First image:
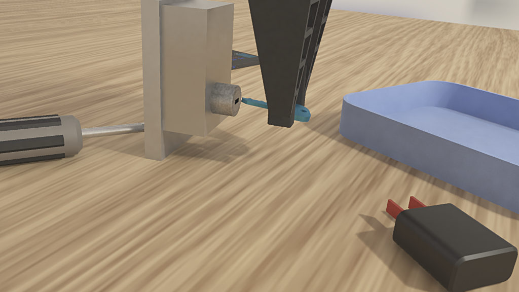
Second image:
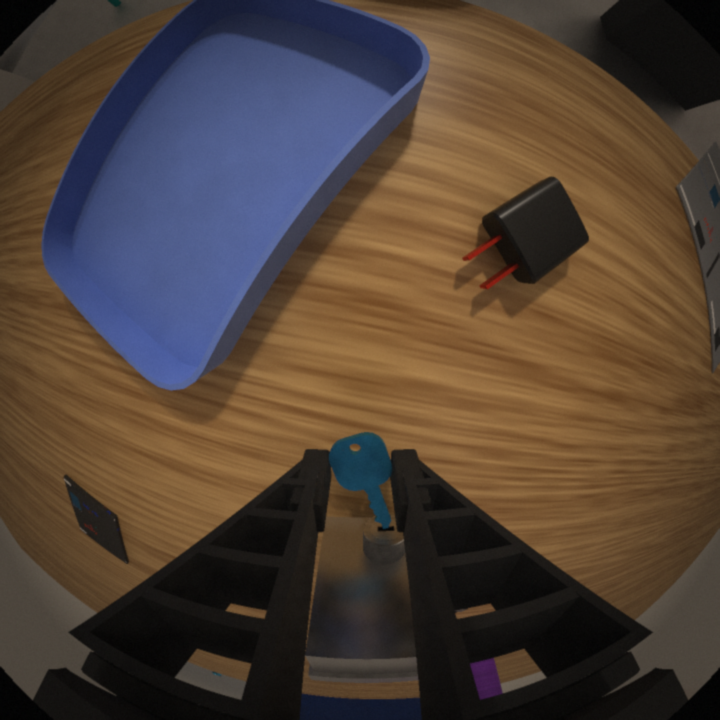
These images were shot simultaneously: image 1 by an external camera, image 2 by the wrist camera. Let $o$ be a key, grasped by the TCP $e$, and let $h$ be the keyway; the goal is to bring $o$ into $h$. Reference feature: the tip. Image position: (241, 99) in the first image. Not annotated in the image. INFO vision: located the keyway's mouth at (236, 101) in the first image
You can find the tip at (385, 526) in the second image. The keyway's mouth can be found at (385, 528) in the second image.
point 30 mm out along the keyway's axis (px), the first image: (288, 108)
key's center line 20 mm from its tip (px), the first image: (276, 107)
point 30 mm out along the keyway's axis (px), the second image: (390, 470)
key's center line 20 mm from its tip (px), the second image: (369, 485)
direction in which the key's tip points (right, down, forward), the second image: [0.32, 0.94, 0.09]
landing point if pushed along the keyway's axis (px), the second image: (385, 531)
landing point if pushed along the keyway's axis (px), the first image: (237, 98)

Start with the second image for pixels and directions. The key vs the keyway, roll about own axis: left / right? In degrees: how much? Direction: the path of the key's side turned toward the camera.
1° right

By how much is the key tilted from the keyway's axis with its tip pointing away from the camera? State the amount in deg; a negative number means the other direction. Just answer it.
-9

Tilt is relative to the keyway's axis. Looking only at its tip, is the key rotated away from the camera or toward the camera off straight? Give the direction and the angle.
Toward the camera, 9°

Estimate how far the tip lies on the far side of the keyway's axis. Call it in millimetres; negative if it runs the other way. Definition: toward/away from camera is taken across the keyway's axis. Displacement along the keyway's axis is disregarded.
-1

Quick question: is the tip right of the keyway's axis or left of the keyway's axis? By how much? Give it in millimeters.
0 mm

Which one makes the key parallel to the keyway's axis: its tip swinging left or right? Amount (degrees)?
20° left

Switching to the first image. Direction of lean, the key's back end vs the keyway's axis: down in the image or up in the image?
down

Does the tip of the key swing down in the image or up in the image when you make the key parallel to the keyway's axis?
down

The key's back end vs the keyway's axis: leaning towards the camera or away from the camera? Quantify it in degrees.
21° away
